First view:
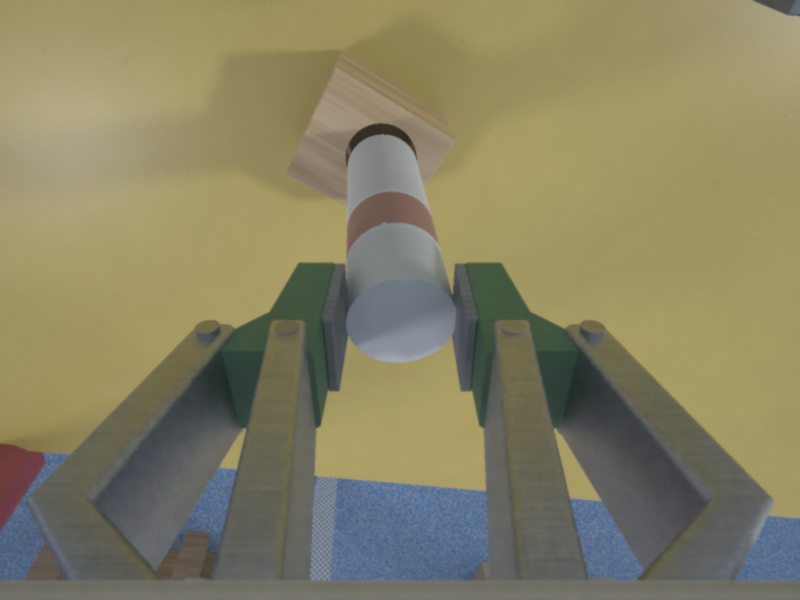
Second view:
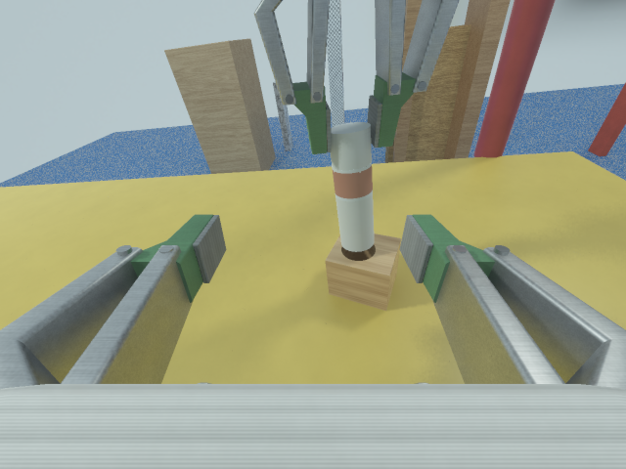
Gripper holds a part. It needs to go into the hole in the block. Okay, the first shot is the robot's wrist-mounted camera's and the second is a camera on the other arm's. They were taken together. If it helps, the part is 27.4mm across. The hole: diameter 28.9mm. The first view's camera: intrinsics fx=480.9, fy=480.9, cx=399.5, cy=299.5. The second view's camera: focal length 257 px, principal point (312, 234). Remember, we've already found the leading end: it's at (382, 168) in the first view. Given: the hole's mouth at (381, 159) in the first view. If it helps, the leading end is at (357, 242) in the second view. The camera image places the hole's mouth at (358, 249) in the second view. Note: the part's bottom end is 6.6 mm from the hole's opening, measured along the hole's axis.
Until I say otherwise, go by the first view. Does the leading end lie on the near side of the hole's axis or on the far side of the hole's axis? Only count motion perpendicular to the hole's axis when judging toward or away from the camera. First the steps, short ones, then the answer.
The first view: leading end at (382, 168), hole at (381, 159)
The second view: leading end at (357, 242), hole at (358, 249)
Let g be the gap along the axis, d the offset away from the first view's camera, and s the offset to the right in the first view
s ≈ 0.4 mm
In the first view it looks 3.2 mm out along the axis: 0.32 g + 0.95 d = 3.2
In the second view it looks 5.6 mm out along the axis: 0.75 g + 0.65 d - 0.15 s = 5.6
Solving: g = 6.5 mm, d = 1.2 mm
=> Far side

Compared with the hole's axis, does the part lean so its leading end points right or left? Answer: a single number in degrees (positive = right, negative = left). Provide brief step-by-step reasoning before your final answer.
Leading end at (382, 168)
50 mm back along its center line: (390, 233)
If it were straight, that would be at (384, 224)
The difference has a component of 6.4 px right
At about 3.2 px/mm, that's 6.4 / 3.2 = 2.0 mm
Its back end leans asin(2.0 / 50) = 2° that way, so its leading end points left
=> -2

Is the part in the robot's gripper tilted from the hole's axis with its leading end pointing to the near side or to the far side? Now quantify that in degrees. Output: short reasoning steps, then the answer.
Leading end at (382, 168)
50 mm back along its center line: (390, 233)
If it were straight, that would be at (384, 224)
The difference has a component of 9.9 px to the far side
At about 2.9 px/mm, that's 9.9 / 2.9 = 3.4 mm
Its back end leans asin(3.4 / 50) = 4° that way, so its leading end points to the near side
=> Near side, 4°
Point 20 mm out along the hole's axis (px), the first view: (381, 177)
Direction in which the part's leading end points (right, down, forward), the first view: [-0.08, -0.62, 0.78]
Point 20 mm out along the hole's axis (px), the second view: (358, 230)
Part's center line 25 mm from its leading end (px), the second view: (355, 217)
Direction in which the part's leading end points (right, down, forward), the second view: [0.16, 0.81, 0.56]
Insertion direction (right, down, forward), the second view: [0.11, 0.78, 0.61]
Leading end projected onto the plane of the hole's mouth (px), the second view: (357, 248)
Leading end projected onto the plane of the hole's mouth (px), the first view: (382, 162)
